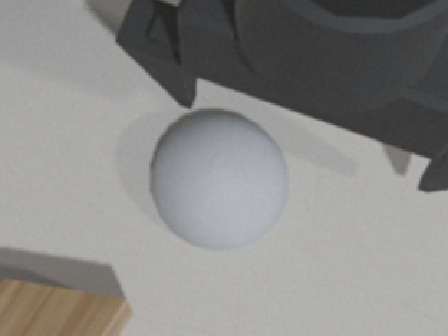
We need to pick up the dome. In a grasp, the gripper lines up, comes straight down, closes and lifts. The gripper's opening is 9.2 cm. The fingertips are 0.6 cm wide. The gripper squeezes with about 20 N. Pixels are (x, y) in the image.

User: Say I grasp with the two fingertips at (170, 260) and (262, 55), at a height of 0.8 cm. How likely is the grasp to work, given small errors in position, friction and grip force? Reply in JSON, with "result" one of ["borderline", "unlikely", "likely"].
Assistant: {"result": "likely"}
